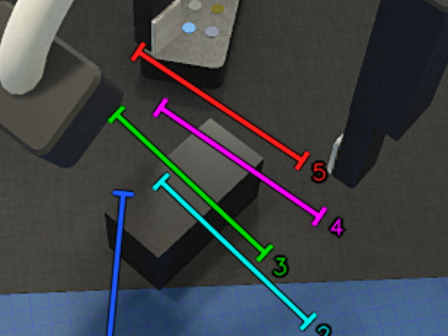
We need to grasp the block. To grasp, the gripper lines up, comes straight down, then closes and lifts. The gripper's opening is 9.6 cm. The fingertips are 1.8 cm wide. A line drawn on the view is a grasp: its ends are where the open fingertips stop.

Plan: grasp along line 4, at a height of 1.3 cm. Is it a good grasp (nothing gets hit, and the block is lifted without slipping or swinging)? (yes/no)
yes
